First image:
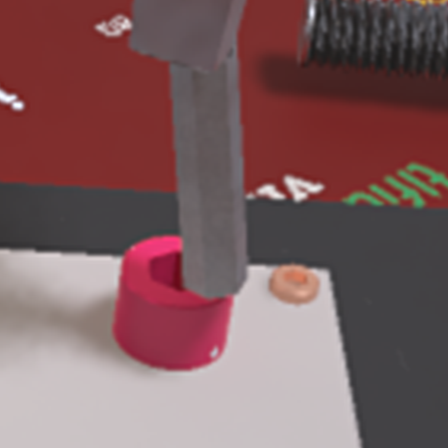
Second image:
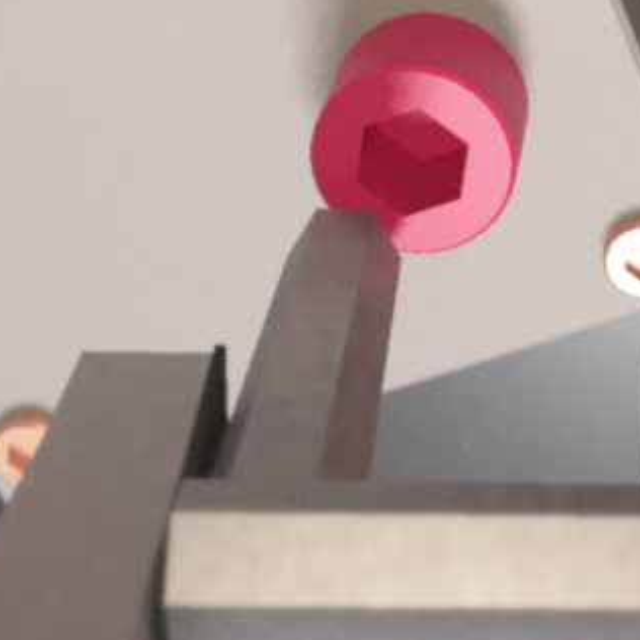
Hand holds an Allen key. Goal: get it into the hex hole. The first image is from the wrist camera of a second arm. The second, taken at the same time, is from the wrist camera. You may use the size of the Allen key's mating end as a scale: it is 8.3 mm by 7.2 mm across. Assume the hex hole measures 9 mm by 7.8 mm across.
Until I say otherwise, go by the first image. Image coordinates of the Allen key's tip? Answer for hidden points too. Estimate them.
(216, 285)
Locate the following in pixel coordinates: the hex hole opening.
(178, 270)
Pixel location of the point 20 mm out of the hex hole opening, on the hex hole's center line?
(198, 147)
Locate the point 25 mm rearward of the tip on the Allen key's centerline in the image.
(206, 109)
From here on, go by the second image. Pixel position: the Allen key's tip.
(345, 255)
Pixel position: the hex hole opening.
(412, 163)
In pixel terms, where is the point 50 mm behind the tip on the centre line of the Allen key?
(278, 522)
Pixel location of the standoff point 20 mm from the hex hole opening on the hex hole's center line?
(371, 294)
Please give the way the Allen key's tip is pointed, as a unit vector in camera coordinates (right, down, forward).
[-0.08, -0.20, 0.98]
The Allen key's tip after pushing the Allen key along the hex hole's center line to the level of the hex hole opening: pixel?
(351, 235)
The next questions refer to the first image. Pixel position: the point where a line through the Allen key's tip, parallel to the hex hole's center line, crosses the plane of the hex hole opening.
(213, 304)
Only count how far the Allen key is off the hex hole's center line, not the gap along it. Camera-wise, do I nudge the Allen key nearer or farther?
farther
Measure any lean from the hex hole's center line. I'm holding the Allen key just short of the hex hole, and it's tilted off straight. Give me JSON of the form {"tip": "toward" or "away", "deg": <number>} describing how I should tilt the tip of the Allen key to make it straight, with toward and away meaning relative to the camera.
{"tip": "away", "deg": 8}
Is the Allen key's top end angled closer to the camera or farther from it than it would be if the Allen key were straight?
It's angled farther from the camera.
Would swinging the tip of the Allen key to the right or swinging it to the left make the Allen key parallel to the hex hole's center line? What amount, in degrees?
Left, 11°
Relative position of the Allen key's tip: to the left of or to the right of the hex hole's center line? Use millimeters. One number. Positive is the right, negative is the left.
5
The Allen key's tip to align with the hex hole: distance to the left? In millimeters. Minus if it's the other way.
5
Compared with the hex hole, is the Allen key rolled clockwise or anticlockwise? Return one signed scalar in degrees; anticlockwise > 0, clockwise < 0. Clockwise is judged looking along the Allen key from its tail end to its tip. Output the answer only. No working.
-23
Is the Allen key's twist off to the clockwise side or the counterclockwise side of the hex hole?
clockwise
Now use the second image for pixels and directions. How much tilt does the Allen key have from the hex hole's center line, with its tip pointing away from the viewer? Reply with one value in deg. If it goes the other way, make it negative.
13
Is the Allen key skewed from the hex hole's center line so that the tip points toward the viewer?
No
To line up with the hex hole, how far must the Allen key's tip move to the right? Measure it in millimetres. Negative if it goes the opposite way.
3
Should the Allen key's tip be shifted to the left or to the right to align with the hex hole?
Right
